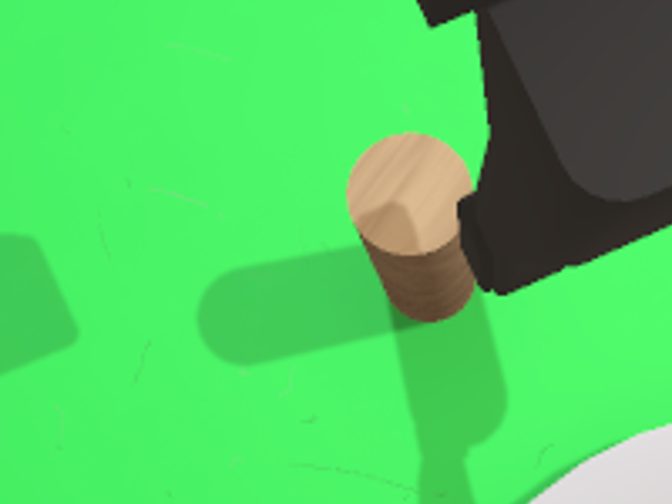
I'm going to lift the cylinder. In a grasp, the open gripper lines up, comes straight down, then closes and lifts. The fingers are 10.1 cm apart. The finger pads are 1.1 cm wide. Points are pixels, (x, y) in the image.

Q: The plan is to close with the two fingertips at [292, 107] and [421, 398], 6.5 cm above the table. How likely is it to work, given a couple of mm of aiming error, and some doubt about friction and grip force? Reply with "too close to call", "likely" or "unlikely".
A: unlikely
